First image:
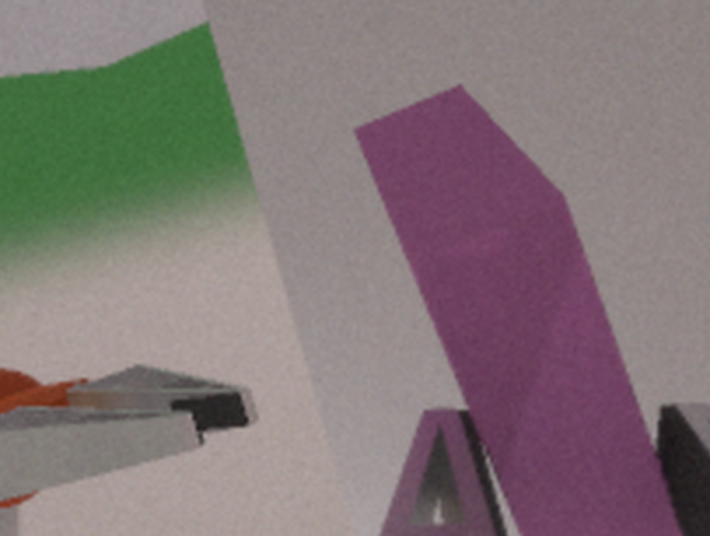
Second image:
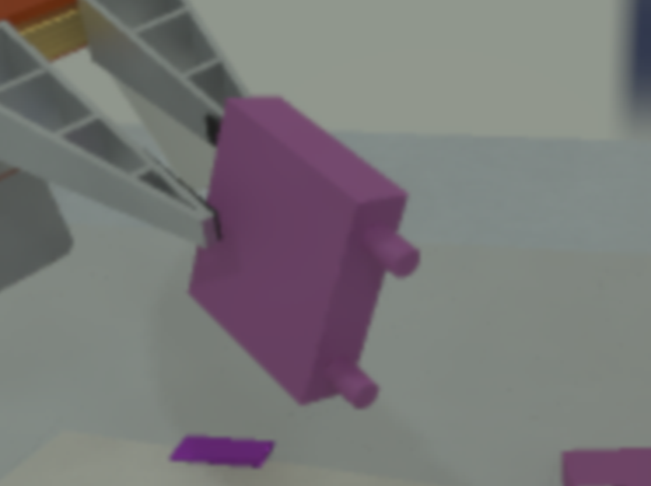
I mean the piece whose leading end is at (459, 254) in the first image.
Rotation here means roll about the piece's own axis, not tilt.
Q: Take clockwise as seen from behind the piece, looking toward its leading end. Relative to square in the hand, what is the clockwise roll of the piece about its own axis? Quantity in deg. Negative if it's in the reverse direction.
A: -21.2
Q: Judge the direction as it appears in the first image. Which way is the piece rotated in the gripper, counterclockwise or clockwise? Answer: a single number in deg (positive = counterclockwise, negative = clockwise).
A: +21.2
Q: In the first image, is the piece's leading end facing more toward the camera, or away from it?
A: away
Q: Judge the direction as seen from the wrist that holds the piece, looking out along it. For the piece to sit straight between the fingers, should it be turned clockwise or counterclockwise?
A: clockwise
